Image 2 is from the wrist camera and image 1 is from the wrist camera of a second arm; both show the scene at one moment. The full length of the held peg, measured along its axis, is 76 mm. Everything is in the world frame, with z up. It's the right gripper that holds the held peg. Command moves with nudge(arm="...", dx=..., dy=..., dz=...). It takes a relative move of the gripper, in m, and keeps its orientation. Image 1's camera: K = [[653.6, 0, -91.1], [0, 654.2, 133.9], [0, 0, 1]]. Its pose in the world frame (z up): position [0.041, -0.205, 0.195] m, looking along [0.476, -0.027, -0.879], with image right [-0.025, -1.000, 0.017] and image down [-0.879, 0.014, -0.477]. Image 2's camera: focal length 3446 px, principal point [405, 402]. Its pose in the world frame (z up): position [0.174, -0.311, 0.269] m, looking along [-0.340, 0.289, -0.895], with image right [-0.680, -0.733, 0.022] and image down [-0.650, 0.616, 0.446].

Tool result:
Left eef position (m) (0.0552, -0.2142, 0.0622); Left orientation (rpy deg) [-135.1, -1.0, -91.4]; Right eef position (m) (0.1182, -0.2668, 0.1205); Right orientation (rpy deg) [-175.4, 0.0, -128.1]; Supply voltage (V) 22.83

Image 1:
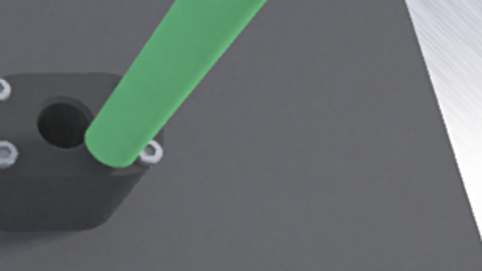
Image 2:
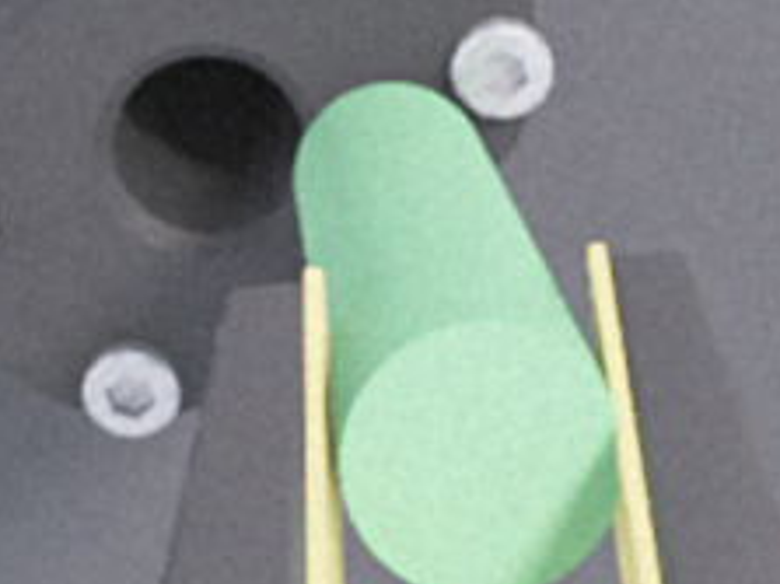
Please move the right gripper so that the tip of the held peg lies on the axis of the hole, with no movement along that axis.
nudge(arm="right", dx=0.0082, dy=0.0086, dz=0.0000)
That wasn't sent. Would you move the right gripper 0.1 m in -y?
nudge(arm="right", dx=0.0000, dy=-0.1000, dz=0.0000)
